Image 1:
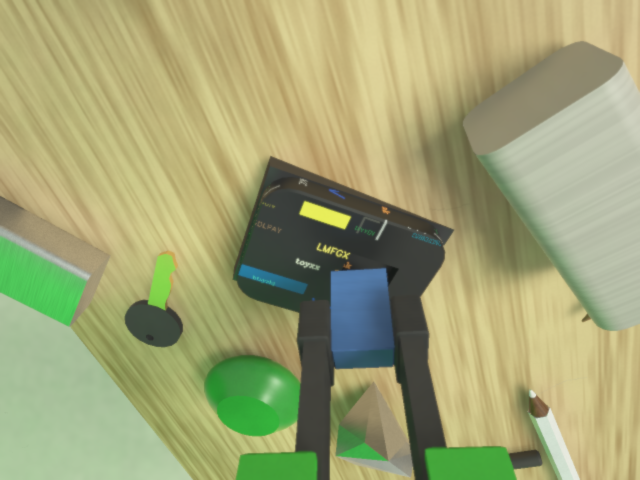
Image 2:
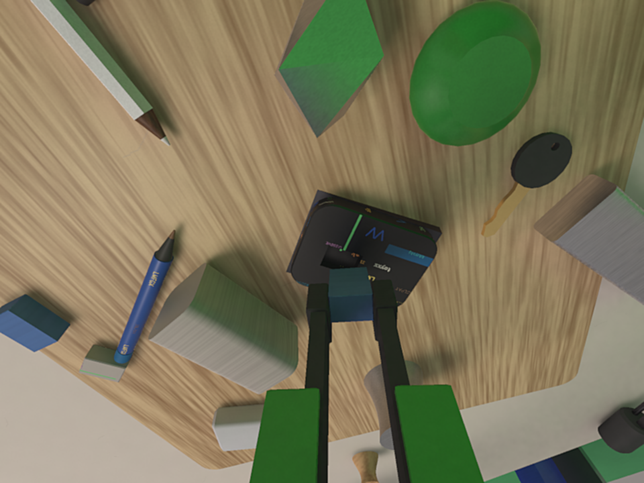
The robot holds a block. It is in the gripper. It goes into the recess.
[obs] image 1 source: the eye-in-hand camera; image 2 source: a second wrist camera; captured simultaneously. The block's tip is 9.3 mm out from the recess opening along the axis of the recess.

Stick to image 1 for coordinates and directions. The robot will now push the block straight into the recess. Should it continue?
No. Swing the block's tail end 14.0° toward the viewer, pivoting on its tip. Twist it 25.9° clockwise, as seen from its tail end. Move the block 3.2 mm to the right and 5.3 mm away from the viewer. Then push it straight in.
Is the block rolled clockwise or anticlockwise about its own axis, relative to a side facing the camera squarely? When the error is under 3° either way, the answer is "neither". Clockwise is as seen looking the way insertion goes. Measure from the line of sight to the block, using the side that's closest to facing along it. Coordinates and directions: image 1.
neither
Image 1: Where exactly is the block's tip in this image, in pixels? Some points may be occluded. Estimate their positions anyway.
(358, 280)
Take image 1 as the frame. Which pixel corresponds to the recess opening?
(367, 274)
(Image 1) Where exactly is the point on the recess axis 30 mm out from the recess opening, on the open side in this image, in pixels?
(371, 335)
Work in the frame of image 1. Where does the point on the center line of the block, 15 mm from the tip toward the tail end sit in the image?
(361, 318)
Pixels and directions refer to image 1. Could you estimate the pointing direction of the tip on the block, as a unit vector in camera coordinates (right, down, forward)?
[0.01, -0.75, 0.66]
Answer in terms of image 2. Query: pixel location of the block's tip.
(348, 279)
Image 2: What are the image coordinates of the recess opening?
(341, 260)
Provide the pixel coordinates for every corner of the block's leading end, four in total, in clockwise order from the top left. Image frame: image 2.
(329, 269), (366, 266), (367, 289), (331, 291)
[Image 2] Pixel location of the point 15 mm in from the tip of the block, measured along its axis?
(350, 293)
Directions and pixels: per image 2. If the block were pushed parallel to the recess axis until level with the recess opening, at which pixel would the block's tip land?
(347, 268)
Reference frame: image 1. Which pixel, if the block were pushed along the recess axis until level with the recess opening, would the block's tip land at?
(358, 263)
